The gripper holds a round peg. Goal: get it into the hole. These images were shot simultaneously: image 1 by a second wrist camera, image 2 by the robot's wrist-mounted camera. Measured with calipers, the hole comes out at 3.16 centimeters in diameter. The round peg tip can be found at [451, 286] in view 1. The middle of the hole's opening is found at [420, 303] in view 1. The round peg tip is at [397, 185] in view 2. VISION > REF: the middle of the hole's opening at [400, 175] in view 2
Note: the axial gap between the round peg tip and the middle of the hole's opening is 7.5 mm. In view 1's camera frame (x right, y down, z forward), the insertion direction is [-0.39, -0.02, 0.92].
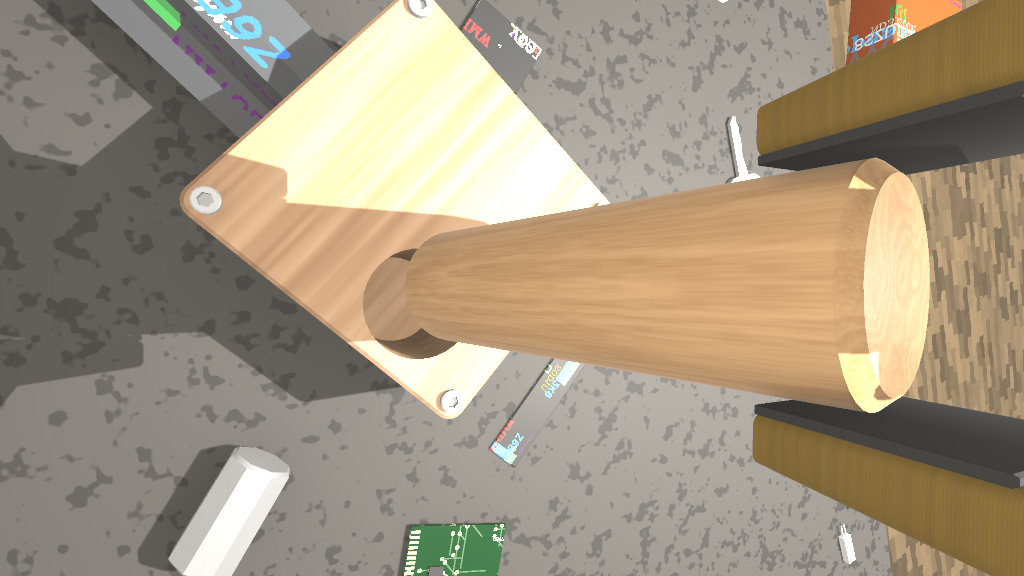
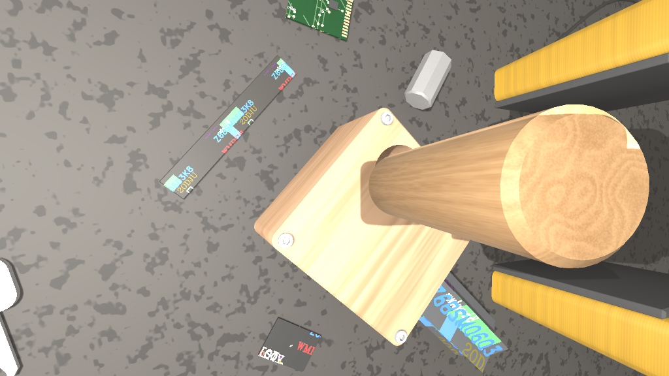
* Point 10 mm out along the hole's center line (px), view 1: [428, 305]
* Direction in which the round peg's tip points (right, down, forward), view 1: [-0.62, -0.01, 0.79]
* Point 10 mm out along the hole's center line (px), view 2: [412, 174]
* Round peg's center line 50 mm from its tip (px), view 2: [447, 185]
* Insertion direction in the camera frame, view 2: [-0.39, -0.02, 0.92]
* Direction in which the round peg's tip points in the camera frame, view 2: [-0.13, -0.02, 0.99]
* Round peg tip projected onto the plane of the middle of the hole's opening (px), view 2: [389, 185]
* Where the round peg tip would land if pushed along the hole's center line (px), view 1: [444, 286]
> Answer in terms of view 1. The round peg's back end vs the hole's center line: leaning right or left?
Right
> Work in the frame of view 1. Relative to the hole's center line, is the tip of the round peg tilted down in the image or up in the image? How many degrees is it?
0°
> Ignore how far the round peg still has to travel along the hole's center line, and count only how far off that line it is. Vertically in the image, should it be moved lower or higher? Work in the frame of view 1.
Lower
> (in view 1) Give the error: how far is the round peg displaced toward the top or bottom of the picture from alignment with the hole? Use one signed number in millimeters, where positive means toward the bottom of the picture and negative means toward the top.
-5 mm
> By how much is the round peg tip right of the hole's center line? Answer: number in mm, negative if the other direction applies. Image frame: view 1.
7
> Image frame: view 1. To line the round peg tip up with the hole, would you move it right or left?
Left
